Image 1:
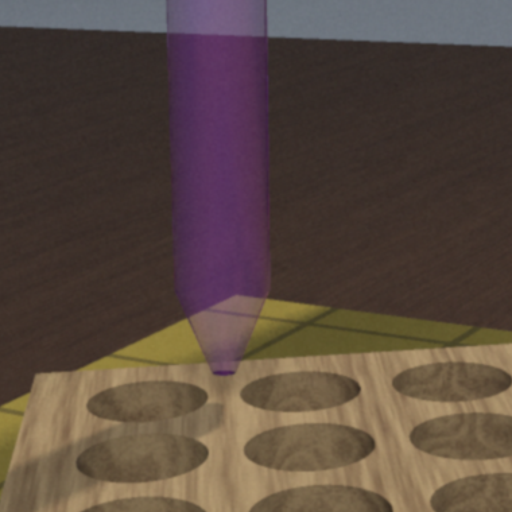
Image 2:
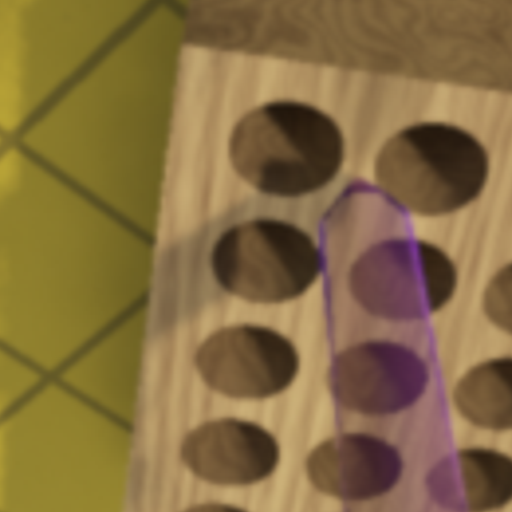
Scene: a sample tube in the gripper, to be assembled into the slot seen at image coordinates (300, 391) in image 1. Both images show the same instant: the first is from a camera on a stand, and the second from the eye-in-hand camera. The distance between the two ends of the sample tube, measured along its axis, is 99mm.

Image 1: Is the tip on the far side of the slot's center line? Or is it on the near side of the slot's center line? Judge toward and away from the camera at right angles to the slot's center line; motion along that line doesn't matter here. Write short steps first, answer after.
Image 1: tip at [224, 372], slot at [300, 391]
Image 2: tip at [359, 187], slot at [431, 170]
Let g be the gap along the axis, d the offset away from image 1's camera, and s the offset to the right in image 1
s ≈ -10.1 mm
In image 1 it looks 2.9 mm out along the axis: 0.94 g + 0.33 d + 0.01 s = 2.9
In image 2 it looks 1.4 mm out along the axis: 0.59 g - 0.77 d + 0.24 s = 1.4
Solving: g = 3.9 mm, d = -2.0 mm
Answer: Near side
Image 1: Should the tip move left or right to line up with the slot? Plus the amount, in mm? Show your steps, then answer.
Tip at [224, 372], slot at [300, 391]
Gap along the axis ≈ 3.9 mm
Pushed straight in, it lands at [225, 400]
Its miss has a component of 74.9 px left
Scale that way ≈ 7.45 px/mm
Offset = 74.9 / 7.45 = 10.1 mm
Answer: 10.1 mm right
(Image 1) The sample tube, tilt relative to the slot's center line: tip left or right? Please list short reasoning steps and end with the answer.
Tip at [224, 372]
30 mm back along its center line: [219, 143]
If it were straight, that would be at [208, 147]
The difference has a component of 11.1 px right
At about 7.91 px/mm, that's 11.1 / 7.91 = 1.4 mm
Its back end leans asin(1.4 / 30) = 3° that way, so its tip points left
Answer: Left
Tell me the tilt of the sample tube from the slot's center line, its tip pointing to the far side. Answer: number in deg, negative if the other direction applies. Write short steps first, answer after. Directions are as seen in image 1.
Tip at [224, 372]
30 mm back along its center line: [219, 143]
If it were straight, that would be at [208, 147]
The difference has a component of 4.1 px to the far side
At about 1.56 px/mm, that's 4.1 / 1.56 = 2.6 mm
Its back end leans asin(2.6 / 30) = 5° that way, so its tip points to the near side
Answer: -5
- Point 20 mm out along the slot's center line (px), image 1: [292, 246]
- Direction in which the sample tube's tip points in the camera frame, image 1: [0.00, 0.95, 0.30]
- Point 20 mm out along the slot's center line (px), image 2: [439, 260]
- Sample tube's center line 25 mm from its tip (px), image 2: [374, 293]
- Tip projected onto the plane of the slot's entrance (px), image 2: [358, 170]
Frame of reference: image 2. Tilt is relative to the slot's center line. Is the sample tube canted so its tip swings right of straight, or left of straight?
Left
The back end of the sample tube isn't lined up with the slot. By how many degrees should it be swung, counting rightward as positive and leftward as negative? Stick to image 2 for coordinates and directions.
-4°
